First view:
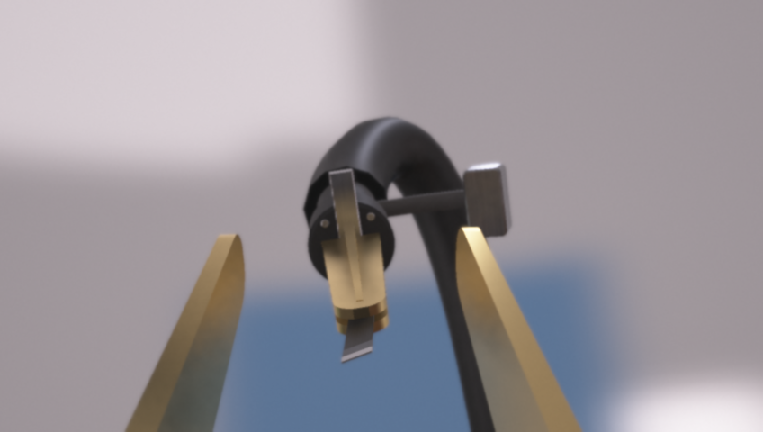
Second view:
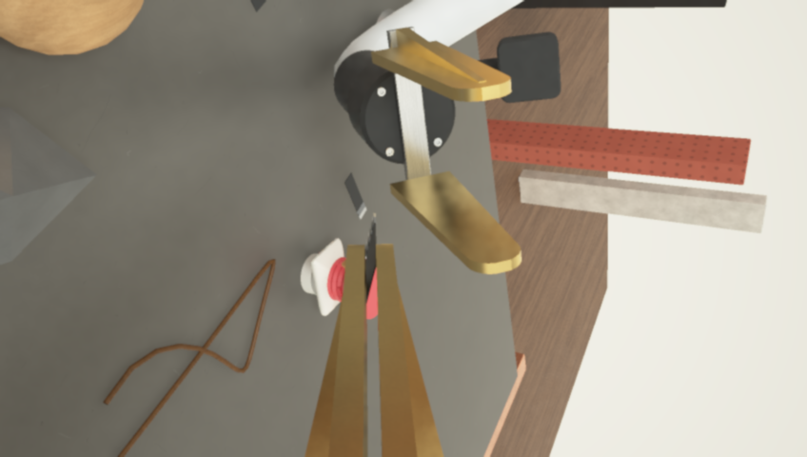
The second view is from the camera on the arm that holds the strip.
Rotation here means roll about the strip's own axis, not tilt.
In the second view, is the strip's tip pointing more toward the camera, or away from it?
Away
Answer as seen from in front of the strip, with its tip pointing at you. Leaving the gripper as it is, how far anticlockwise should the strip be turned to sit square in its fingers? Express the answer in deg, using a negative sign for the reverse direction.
-14
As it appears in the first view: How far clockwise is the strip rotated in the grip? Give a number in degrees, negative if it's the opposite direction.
-14
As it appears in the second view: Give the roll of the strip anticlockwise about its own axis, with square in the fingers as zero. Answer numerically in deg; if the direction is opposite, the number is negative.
-14
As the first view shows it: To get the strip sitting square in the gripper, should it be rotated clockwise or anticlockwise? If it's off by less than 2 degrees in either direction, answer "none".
Clockwise
